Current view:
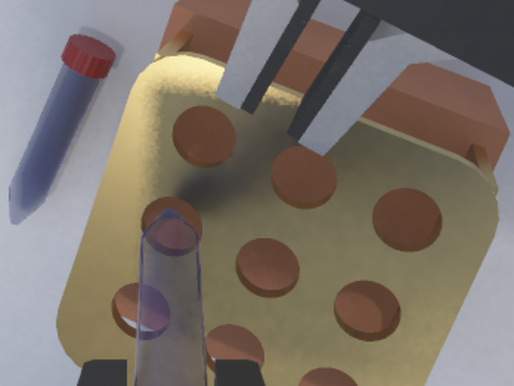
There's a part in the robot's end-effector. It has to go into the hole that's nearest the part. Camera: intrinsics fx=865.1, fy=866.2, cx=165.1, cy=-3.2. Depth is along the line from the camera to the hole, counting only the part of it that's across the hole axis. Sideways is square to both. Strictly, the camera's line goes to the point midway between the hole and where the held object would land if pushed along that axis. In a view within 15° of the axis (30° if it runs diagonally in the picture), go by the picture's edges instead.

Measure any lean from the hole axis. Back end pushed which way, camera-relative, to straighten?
Toward the camera.

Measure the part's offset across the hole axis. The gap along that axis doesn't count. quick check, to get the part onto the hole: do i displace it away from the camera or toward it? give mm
away from the camera, 4.5 mm

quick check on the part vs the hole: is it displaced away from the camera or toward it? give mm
toward the camera, 4.5 mm

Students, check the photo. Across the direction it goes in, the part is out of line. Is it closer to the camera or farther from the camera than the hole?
Closer

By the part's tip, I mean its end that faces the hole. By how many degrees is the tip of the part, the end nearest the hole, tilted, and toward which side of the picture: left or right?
16° to the left

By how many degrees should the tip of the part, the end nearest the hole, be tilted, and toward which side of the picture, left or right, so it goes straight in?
16° to the right
